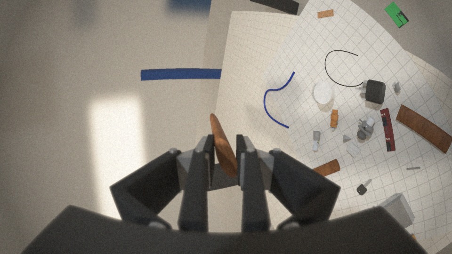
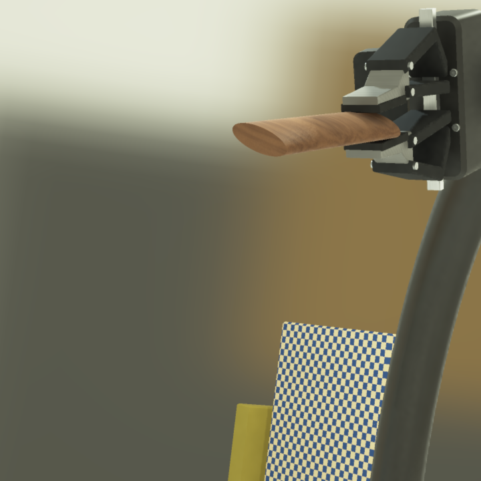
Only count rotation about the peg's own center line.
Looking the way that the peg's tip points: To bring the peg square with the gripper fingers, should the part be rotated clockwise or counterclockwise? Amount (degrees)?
20° clockwise
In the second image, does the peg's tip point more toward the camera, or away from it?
Toward
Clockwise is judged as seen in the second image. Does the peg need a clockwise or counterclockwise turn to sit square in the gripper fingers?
Counterclockwise
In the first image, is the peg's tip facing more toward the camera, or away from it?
Away
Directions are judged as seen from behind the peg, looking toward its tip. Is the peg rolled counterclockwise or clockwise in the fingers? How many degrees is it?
20° counterclockwise
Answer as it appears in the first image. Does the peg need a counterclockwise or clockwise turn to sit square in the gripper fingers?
Clockwise
